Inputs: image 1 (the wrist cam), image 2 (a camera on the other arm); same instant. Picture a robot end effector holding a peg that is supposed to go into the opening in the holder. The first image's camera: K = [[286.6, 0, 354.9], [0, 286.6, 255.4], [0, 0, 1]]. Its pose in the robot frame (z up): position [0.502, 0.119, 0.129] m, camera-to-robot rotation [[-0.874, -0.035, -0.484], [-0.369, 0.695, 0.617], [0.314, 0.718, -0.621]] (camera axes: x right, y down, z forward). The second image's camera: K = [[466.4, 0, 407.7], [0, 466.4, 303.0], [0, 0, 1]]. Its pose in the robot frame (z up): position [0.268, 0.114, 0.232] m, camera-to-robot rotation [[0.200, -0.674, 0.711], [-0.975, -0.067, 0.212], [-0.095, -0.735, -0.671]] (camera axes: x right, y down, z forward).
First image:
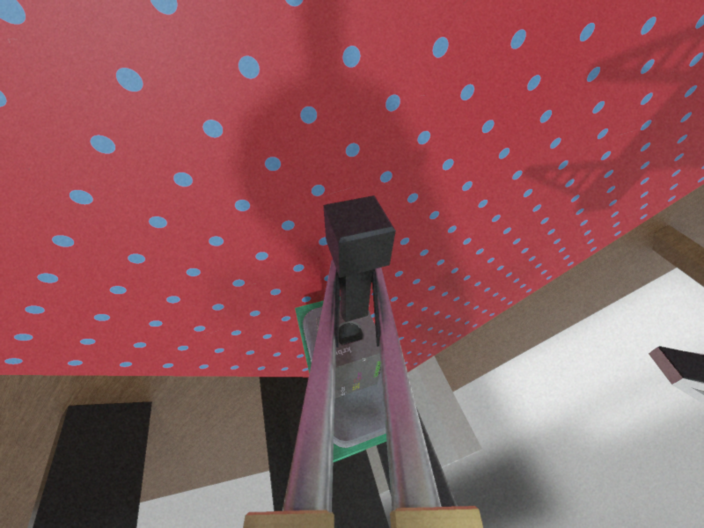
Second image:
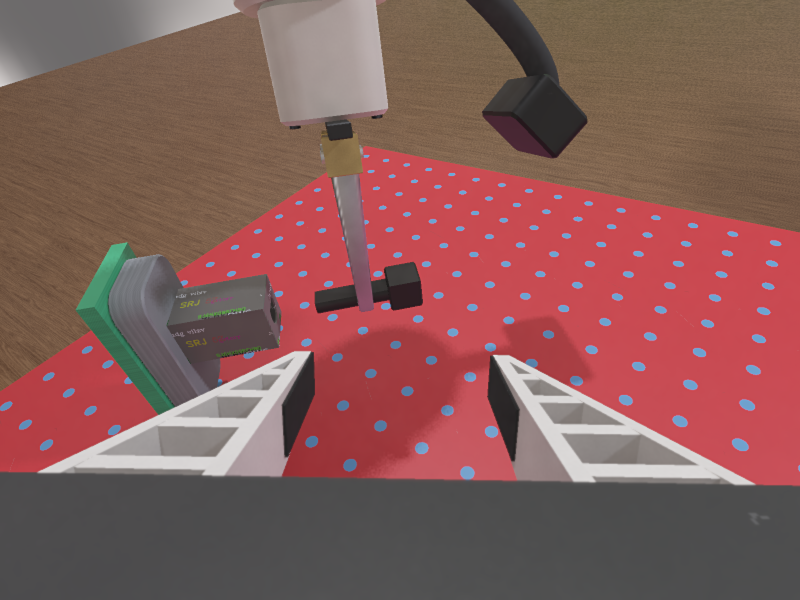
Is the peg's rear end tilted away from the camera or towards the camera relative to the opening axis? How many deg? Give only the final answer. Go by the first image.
0 deg
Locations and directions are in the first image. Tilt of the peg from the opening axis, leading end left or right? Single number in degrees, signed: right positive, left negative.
1
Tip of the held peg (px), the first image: [354, 312]
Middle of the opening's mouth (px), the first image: [349, 334]
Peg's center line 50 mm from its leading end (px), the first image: [357, 233]
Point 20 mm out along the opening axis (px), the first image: [350, 314]
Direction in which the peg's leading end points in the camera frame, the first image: [-0.02, 0.66, 0.75]
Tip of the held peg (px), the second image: [315, 302]
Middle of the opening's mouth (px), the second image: [273, 310]
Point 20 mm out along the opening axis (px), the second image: [309, 304]
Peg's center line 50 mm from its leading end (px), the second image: [405, 285]
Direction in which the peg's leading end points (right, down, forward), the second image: [-0.98, 0.19, -0.06]
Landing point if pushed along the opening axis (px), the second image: [272, 310]
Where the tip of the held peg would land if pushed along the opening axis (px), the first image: [352, 336]
